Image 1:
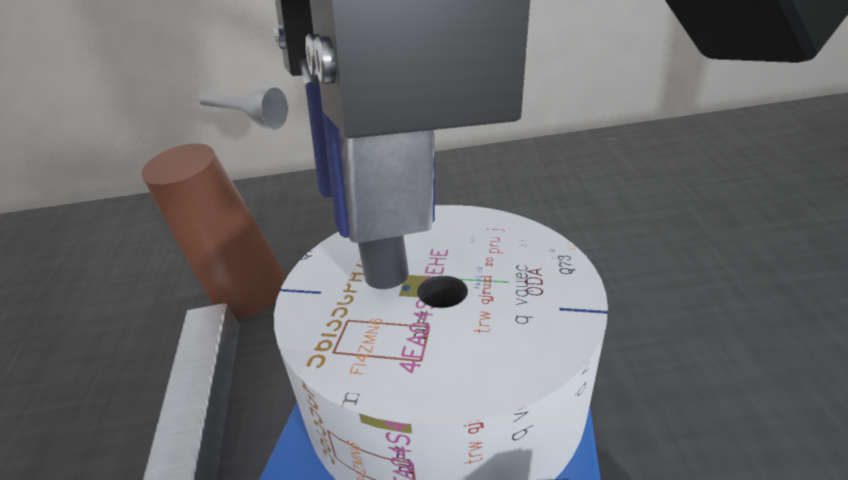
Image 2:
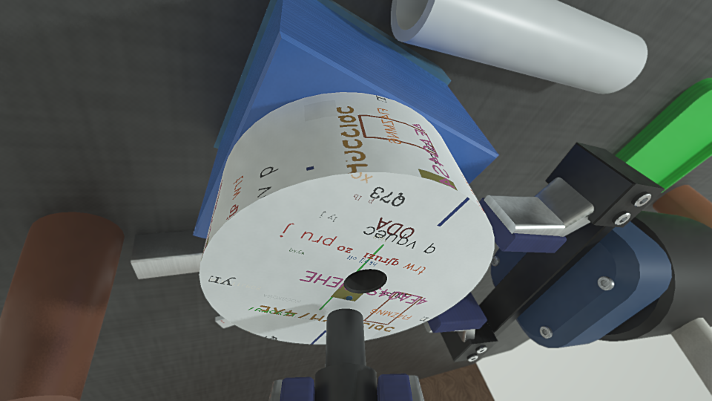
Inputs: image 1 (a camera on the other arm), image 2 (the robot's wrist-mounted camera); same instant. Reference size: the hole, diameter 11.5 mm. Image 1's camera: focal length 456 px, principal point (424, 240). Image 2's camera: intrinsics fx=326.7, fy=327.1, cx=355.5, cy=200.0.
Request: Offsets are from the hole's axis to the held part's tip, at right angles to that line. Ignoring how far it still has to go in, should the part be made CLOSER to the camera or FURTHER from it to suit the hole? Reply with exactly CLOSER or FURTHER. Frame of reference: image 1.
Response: CLOSER
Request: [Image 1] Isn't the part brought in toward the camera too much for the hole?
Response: No
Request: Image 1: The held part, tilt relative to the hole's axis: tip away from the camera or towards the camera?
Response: Towards
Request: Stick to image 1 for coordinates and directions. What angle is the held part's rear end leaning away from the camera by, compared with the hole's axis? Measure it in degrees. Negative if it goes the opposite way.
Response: 5
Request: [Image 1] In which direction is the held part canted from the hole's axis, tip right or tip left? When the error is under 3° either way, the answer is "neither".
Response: neither
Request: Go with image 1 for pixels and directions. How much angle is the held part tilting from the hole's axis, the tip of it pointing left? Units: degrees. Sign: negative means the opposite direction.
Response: -2
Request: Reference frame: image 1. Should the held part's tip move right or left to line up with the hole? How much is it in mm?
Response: Right, 13.4 mm
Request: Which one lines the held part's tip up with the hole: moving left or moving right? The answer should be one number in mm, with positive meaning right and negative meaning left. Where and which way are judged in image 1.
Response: 13.4
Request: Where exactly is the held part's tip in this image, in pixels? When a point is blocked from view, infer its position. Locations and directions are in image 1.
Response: (387, 277)
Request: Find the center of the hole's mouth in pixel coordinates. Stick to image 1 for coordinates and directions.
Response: (442, 291)
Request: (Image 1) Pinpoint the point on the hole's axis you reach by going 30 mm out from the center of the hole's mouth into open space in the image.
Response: (436, 182)
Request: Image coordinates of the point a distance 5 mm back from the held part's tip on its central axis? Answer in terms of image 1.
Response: (384, 260)
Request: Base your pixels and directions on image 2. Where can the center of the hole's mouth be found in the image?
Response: (365, 281)
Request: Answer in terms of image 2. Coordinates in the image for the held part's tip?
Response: (344, 316)
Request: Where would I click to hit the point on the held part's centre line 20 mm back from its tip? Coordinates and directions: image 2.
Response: (346, 390)
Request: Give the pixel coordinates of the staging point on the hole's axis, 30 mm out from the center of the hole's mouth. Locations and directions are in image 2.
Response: (385, 398)
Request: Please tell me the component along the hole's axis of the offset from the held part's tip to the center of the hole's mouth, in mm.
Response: 3.9 mm
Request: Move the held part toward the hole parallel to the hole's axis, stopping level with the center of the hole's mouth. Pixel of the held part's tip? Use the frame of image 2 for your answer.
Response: (343, 305)
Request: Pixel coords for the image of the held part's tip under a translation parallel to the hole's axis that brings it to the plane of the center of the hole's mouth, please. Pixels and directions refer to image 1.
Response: (388, 289)
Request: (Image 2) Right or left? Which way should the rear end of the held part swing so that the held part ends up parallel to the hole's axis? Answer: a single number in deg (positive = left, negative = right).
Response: -5
